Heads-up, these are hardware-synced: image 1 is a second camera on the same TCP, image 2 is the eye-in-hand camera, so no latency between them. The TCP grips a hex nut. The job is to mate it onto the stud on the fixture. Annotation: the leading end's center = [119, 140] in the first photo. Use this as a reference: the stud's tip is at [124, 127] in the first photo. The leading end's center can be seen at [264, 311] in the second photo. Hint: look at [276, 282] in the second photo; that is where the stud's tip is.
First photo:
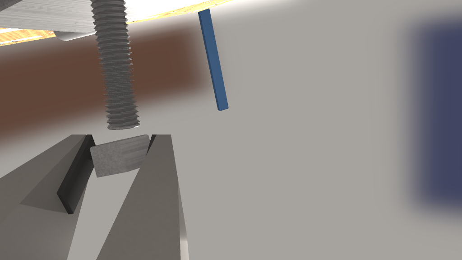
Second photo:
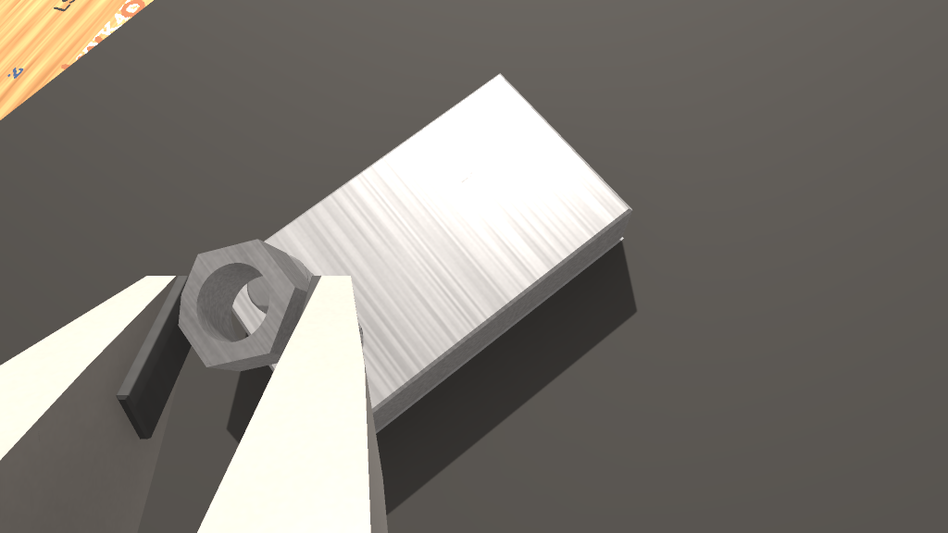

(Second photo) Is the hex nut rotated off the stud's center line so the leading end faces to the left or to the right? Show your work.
Leading end at [264, 311]
10 mm back along its center line: [226, 300]
If it were straight, that would be at [237, 292]
The difference has a component of 10.5 px to the left
At about 7.29 px/mm, that's 10.5 / 7.29 = 1.4 mm
Its tail end leans asin(1.4 / 10) = 8° that way, so its leading end points to the right
Final answer: Right
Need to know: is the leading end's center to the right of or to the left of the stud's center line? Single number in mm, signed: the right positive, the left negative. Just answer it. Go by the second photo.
-0.2
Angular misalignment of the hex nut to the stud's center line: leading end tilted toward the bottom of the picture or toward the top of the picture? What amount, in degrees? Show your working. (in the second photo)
Leading end at [264, 311]
10 mm back along its center line: [226, 300]
If it were straight, that would be at [237, 292]
The difference has a component of 7.3 px toward the bottom of the picture
At about 7.24 px/mm, that's 7.3 / 7.24 = 1.0 mm
Its tail end leans asin(1.0 / 10) = 6° that way, so its leading end points toward the top of the picture
Final answer: Up, 6 deg
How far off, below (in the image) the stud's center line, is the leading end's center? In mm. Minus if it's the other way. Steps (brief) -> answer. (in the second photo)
Leading end at [264, 311], stud at [276, 282]
Gap along the axis ≈ 3.0 mm
Pushed straight on, it lands at [272, 316]
Its miss has a component of 34.7 px toward the bottom of the picture
Scale that way ≈ 6.29 px/mm
Offset = 34.7 / 6.29 = 5.5 mm
Final answer: 5.5
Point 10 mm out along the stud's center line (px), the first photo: [128, 158]
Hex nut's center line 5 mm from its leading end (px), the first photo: [123, 156]
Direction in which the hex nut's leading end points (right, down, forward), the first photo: [-0.21, -0.98, -0.06]
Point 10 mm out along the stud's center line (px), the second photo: [251, 261]
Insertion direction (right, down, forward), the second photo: [0.07, 0.32, 0.94]
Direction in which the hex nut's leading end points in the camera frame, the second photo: [0.21, 0.22, 0.95]
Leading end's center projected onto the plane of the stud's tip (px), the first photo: [118, 130]
